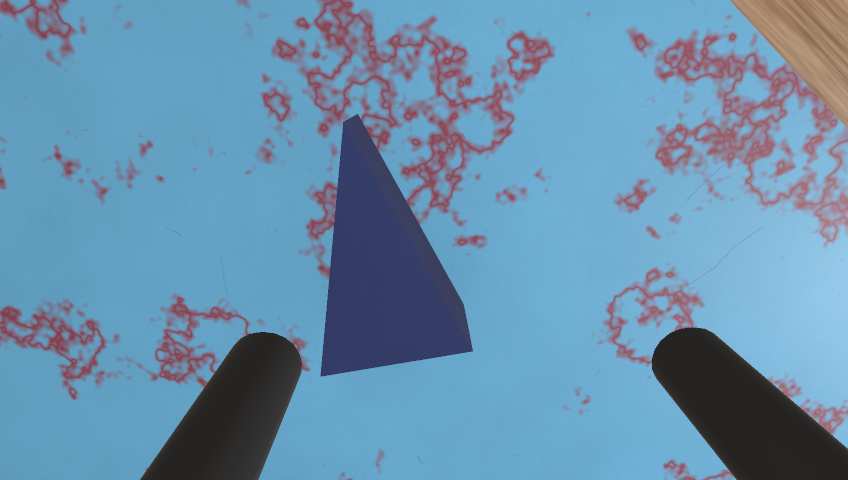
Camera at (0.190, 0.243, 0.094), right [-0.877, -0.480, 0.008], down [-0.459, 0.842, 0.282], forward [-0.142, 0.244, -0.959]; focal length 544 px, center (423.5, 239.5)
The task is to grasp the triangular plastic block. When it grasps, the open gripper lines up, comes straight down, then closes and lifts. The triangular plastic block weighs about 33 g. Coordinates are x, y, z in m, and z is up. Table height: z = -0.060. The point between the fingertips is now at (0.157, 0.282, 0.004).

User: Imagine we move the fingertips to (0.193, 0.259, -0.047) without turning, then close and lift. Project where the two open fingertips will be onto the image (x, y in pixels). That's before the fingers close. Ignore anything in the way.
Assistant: (252, 130) and (504, 128)

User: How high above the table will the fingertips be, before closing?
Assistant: 0.013 m

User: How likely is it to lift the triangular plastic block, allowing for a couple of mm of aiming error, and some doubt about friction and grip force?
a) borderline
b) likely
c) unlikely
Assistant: b
